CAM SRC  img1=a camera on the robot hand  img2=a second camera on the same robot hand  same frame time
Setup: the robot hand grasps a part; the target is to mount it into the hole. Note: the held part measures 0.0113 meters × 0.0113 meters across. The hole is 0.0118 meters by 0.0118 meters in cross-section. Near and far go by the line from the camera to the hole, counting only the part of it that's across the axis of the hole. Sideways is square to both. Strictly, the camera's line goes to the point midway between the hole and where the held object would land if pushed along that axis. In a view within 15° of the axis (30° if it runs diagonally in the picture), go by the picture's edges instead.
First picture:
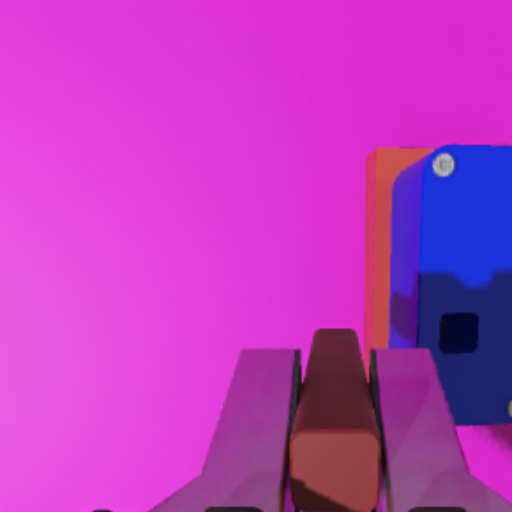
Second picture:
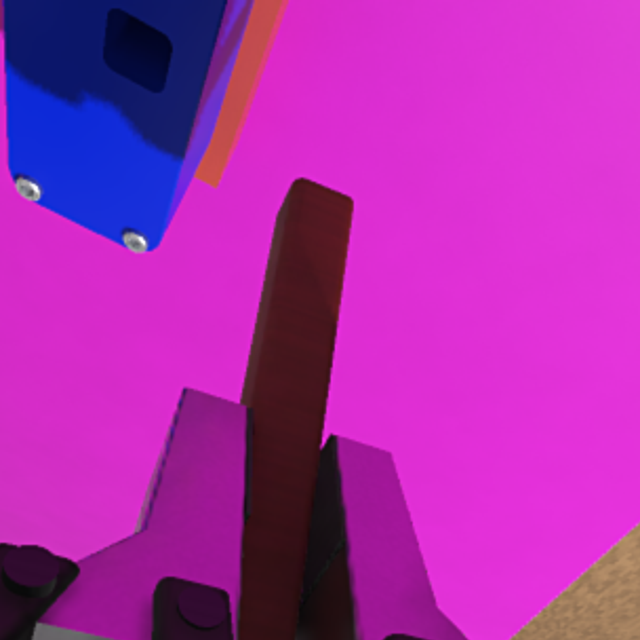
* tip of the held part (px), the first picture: (335,350)
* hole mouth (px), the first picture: (459,333)
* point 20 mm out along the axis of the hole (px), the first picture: (485,341)
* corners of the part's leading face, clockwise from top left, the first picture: (313,328), (357,328), (357,371), (313,371)
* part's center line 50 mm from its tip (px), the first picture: (335,404)
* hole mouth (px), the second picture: (137,52)
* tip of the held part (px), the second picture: (314,210)
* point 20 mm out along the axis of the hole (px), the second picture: (91,128)
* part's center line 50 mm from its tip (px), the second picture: (272,464)
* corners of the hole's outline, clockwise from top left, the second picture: (108,2), (174,39), (162,97), (101,64)
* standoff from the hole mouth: 14.9 mm
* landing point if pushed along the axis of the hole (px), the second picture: (336,151)
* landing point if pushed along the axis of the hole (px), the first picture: (327,343)

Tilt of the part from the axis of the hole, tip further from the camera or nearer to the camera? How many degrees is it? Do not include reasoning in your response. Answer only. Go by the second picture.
further, 4°

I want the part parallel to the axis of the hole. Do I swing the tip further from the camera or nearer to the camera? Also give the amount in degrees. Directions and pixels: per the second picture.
nearer, 4°

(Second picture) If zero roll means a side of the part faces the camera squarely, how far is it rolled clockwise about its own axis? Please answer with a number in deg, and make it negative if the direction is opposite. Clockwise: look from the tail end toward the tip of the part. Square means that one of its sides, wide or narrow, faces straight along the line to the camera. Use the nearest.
15

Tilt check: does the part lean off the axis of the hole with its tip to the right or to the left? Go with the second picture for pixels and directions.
left

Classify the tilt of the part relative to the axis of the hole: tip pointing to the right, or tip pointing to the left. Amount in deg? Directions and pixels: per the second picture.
left, 8°

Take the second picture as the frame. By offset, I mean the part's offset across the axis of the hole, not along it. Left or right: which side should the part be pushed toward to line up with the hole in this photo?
left

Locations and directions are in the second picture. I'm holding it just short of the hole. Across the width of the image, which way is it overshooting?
To the right.

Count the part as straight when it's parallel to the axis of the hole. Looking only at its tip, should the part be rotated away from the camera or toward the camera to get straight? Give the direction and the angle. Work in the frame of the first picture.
Toward the camera, 6°

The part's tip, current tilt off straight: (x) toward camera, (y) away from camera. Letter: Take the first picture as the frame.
y

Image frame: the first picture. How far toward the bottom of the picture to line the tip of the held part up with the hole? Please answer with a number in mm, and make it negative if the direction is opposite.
-18.7

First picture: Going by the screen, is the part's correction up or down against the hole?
The correction is up on the screen.
